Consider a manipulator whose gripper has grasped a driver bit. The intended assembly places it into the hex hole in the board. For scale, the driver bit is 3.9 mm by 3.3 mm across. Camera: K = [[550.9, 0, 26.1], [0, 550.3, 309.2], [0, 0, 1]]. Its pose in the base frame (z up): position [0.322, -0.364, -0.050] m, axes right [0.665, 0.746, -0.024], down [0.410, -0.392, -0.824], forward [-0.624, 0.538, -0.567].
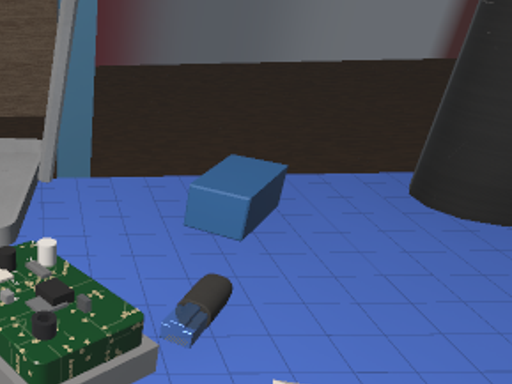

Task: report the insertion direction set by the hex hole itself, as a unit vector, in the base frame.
[0.00, 0.00, -1.00]

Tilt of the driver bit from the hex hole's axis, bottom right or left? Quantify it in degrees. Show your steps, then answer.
Bottom at (44, 180)
30 mm back along its center line: (62, 54)
If it were straight, that would be at (44, 54)
The difference has a component of 18.1 px right
At about 4.4 px/mm, that's 18.1 / 4.4 = 4.1 mm
Its top leans asin(4.1 / 30) = 8° that way, so its bottom points left
So: 8° left

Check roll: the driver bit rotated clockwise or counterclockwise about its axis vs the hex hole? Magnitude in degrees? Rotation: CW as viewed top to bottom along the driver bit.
Can't tell exactly from this view: probably between 24° clockwise and 31° counterclockwise. I'd look again from closer, or from another side.

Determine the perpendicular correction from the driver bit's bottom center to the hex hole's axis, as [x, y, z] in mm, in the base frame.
[-0.8, 0.2, 0.0]
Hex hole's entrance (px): (44, 317)
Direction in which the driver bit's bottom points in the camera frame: [-0.12, 0.84, 0.53]
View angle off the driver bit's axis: 71°
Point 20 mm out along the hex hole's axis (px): (43, 260)

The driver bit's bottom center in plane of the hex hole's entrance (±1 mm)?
No
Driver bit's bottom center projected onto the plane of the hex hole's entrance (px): (45, 319)
